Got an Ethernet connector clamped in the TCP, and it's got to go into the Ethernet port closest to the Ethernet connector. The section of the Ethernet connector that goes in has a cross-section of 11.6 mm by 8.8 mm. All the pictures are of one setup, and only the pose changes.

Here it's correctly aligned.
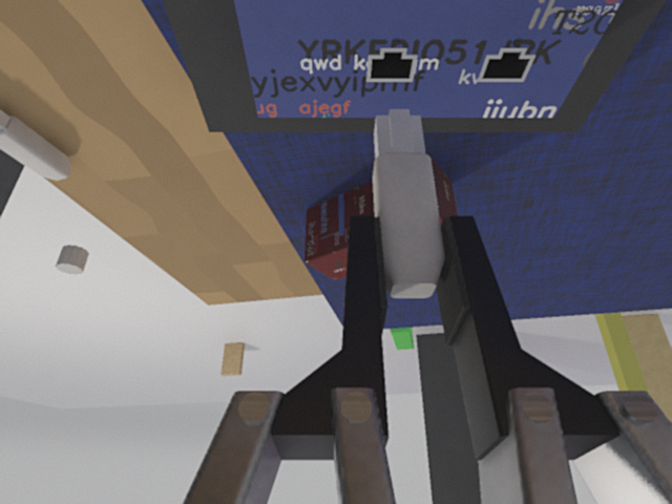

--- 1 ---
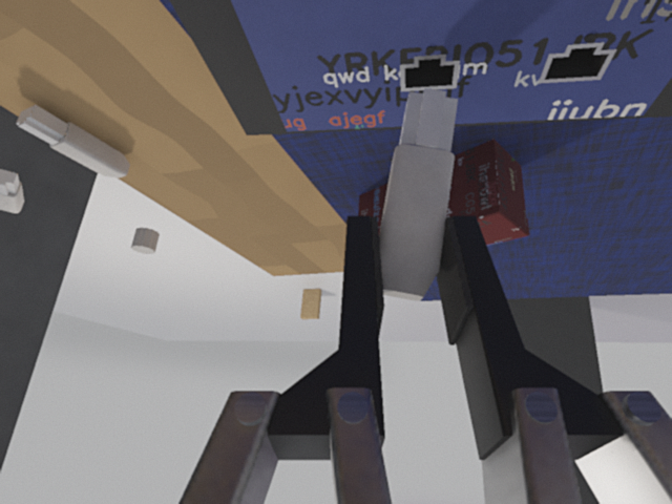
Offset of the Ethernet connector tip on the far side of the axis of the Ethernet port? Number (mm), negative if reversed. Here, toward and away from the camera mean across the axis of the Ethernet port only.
1.6
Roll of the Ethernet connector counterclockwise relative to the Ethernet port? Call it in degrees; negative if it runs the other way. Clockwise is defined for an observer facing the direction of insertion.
-9
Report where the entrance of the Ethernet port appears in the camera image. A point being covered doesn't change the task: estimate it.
(428, 76)
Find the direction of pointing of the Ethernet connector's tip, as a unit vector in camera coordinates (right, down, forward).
[0.19, -0.95, 0.24]

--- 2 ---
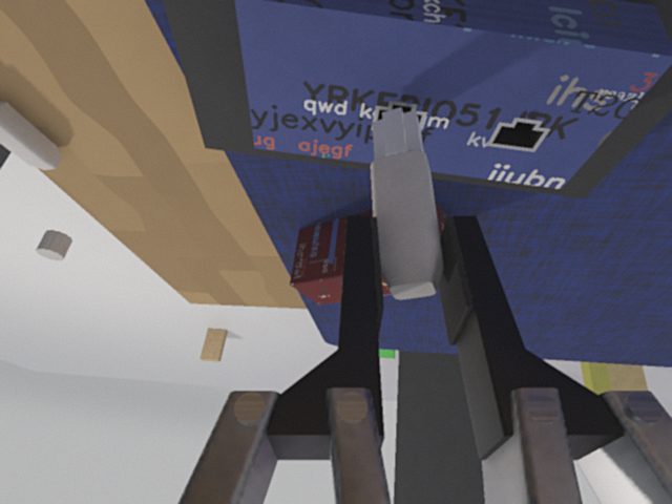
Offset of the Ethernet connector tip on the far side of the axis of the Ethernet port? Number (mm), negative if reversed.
-3.0
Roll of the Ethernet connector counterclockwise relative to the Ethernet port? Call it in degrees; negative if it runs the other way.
25
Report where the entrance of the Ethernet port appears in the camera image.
(398, 121)
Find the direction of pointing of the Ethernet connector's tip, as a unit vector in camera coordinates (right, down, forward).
[0.00, -0.87, 0.49]

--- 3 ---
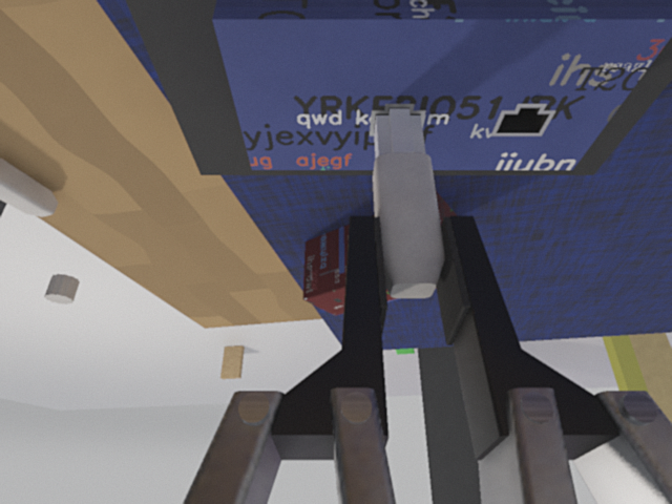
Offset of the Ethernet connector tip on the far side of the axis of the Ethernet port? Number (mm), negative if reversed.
0.0
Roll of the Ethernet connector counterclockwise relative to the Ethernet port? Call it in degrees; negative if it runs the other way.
0
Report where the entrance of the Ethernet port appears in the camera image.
(396, 123)
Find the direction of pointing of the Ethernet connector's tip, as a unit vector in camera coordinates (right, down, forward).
[0.00, -0.87, 0.49]

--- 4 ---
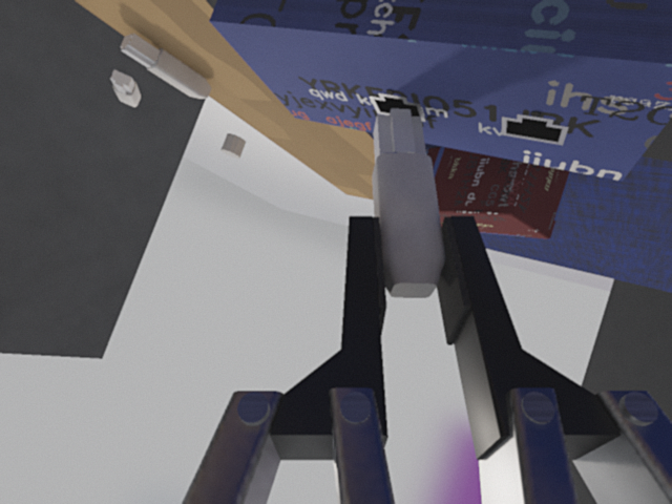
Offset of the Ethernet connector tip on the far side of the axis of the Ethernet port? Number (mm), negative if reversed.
2.2
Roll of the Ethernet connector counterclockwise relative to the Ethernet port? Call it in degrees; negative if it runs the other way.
-21
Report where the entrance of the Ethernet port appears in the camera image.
(397, 108)
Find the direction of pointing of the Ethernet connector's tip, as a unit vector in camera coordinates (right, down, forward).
[0.00, -0.87, 0.49]

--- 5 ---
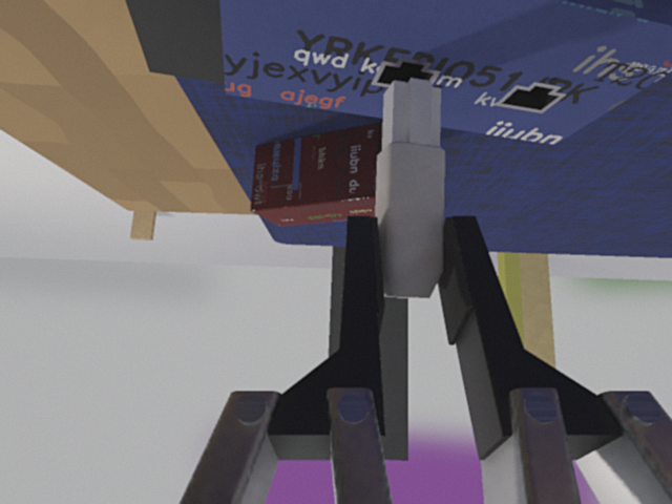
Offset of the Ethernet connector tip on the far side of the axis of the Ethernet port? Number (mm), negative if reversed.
0.3
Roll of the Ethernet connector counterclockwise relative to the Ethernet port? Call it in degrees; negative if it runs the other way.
-1
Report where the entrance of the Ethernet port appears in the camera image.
(404, 78)
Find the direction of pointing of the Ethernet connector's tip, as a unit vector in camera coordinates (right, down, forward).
[0.05, -0.99, 0.11]

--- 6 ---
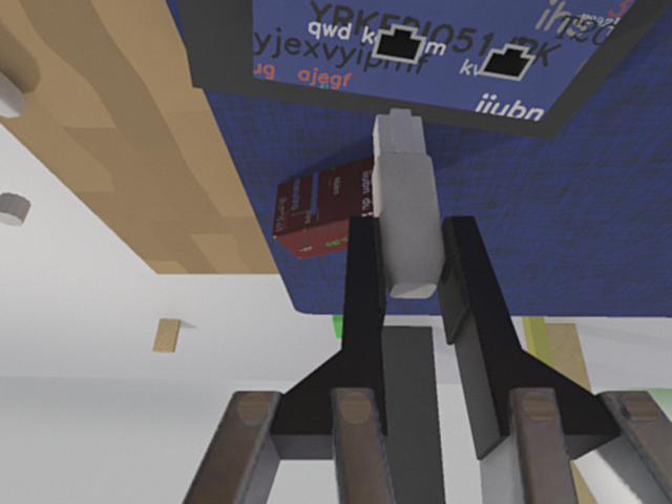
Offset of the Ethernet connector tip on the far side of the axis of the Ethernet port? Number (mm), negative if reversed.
2.6
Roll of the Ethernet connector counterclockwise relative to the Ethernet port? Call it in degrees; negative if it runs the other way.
5
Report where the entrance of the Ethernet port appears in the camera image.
(398, 47)
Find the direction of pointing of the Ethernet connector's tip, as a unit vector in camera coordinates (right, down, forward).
[0.00, -0.87, 0.49]

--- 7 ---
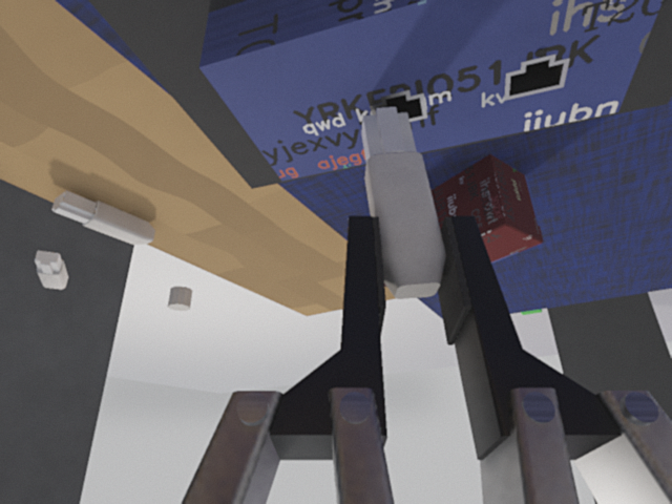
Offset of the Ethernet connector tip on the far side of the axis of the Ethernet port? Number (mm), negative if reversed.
0.5
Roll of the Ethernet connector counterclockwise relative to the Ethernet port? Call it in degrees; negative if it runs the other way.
-17
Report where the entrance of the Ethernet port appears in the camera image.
(399, 112)
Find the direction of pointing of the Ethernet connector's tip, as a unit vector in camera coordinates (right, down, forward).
[-0.09, -0.88, 0.47]
